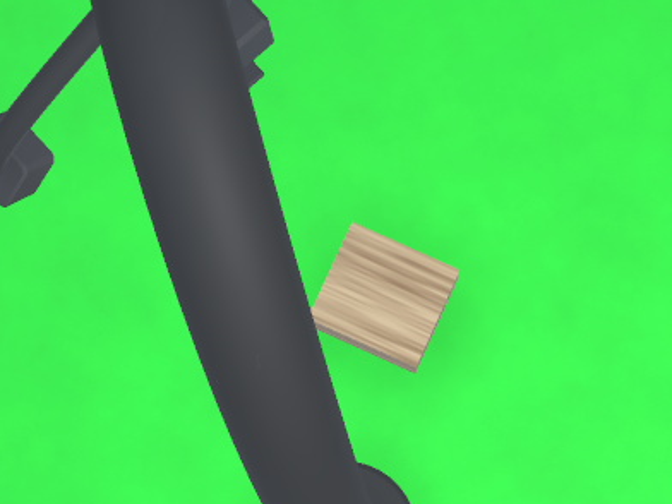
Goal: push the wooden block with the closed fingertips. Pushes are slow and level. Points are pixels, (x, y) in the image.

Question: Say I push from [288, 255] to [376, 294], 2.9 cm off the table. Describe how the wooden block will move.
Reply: It slides along with almost no turn.
